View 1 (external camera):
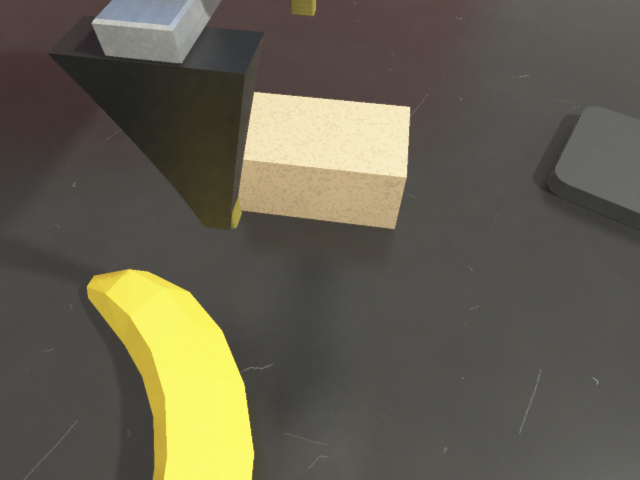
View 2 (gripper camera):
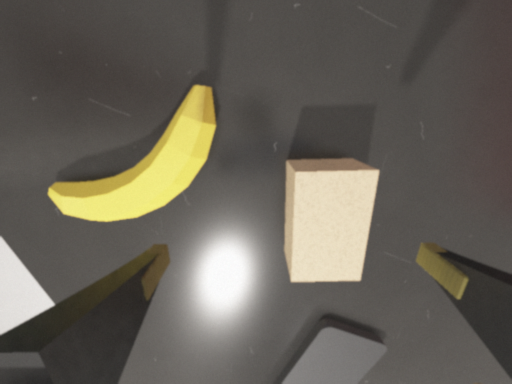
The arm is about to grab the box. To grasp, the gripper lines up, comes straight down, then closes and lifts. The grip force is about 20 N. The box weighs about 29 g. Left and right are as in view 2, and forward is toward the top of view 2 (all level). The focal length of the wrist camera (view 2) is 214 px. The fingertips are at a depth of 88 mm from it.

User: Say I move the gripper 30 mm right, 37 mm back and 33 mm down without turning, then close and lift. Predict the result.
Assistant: The fingers miss it, and close on air.

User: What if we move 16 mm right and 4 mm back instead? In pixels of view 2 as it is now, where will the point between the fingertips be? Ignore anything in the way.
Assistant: [330, 260]

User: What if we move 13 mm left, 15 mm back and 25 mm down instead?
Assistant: [259, 248]

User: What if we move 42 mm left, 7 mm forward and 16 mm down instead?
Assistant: [198, 219]

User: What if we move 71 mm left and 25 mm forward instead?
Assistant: [107, 194]
